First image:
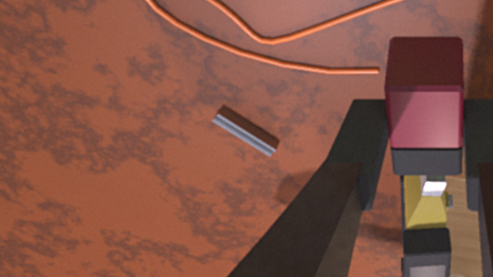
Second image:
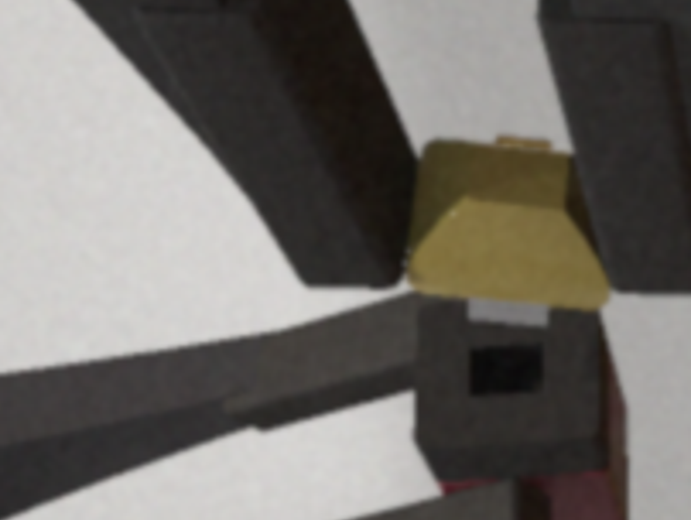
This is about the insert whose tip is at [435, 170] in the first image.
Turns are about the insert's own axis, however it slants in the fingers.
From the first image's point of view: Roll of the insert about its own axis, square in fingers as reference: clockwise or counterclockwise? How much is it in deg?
Counterclockwise, 1 deg
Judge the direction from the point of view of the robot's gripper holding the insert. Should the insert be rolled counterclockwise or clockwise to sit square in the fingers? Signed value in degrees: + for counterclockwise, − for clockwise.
1
